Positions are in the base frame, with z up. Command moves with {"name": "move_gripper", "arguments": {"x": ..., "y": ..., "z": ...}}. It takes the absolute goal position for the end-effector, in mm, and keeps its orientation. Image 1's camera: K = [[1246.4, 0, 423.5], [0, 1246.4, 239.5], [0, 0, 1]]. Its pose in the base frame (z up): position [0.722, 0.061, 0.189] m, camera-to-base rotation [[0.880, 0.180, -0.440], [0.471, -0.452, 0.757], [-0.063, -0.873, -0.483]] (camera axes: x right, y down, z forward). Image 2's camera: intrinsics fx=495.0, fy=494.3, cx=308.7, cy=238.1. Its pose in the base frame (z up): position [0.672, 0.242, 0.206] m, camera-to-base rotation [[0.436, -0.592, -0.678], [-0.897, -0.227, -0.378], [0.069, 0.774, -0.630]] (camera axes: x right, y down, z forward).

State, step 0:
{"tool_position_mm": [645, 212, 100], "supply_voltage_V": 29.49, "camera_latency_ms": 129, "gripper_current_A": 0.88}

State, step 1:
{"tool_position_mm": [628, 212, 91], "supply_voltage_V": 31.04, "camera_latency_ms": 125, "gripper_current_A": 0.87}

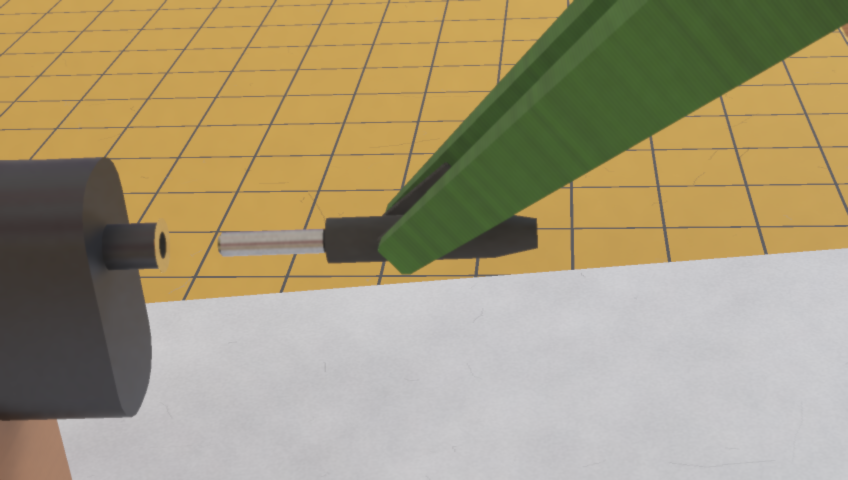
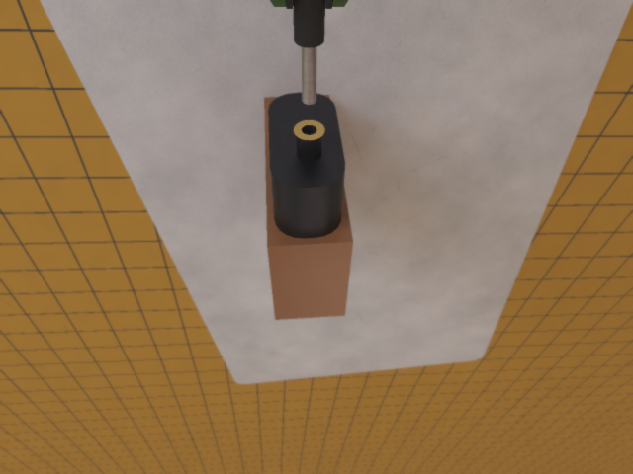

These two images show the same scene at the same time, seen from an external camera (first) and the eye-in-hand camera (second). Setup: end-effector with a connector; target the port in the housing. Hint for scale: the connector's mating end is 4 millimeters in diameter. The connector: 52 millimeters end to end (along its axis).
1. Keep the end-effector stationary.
{"name": "move_gripper", "arguments": {"x": 628, "y": 212, "z": 91}}
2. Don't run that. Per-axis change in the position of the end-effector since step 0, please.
[-17, 0, -9]
